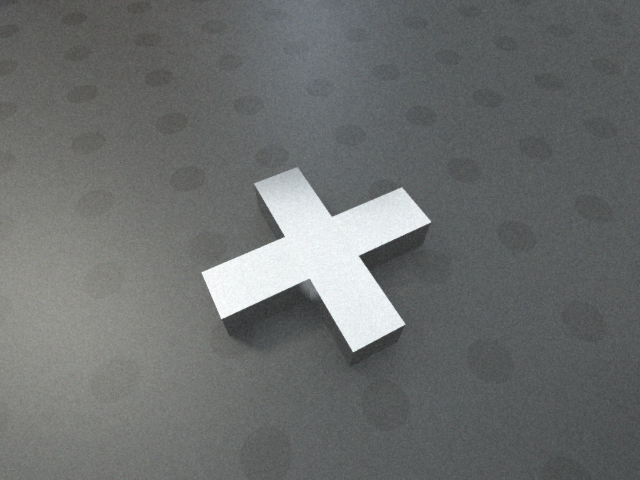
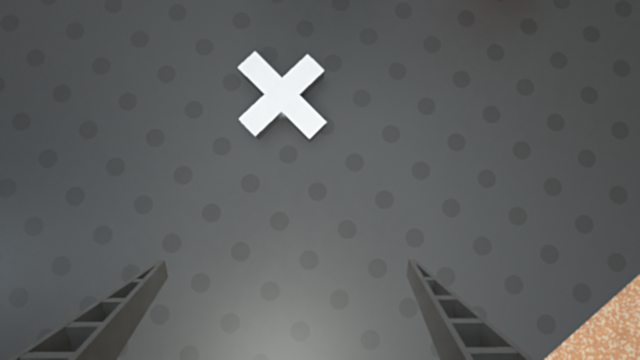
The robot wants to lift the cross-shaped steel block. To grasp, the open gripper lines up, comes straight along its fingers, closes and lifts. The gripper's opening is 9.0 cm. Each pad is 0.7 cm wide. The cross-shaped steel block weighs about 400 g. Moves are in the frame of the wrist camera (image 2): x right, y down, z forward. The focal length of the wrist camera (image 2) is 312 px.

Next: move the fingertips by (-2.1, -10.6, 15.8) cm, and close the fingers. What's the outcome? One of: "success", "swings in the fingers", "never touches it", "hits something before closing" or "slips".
success

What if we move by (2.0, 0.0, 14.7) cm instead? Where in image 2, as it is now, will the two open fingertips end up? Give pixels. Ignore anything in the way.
(276, 219) and (382, 218)

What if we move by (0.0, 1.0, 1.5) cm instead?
(184, 283) and (397, 281)

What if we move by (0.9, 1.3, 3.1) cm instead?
(219, 277) and (408, 276)
